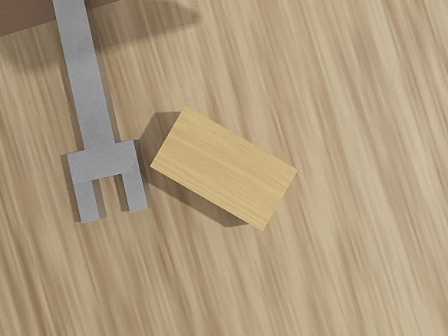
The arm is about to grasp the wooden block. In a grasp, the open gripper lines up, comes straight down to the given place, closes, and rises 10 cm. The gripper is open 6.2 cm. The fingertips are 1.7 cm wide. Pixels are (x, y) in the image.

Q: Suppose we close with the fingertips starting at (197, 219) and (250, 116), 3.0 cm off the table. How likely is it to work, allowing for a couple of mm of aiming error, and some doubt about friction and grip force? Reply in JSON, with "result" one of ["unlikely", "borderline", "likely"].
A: {"result": "borderline"}
